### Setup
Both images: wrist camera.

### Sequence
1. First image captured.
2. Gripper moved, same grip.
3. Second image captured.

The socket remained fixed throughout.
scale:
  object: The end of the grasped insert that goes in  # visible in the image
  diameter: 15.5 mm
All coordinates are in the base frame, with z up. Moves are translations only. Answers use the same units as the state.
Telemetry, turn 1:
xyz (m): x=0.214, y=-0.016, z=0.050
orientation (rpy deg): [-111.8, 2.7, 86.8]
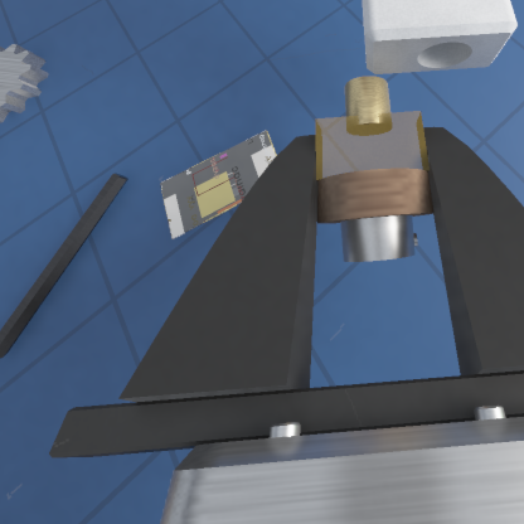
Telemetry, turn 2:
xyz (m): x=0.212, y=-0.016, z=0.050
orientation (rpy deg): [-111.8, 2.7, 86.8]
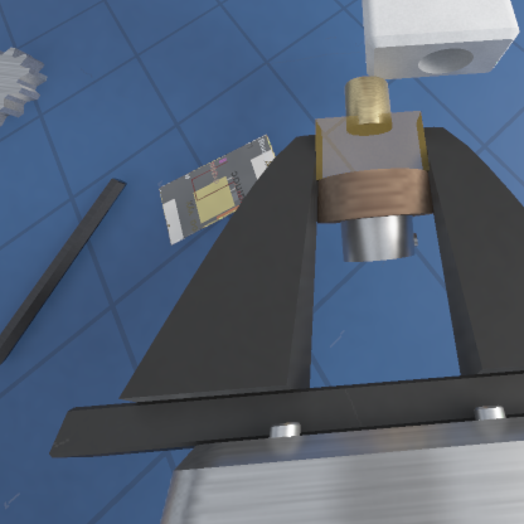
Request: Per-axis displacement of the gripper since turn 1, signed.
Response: x=-0.002, y=0.000, z=0.000
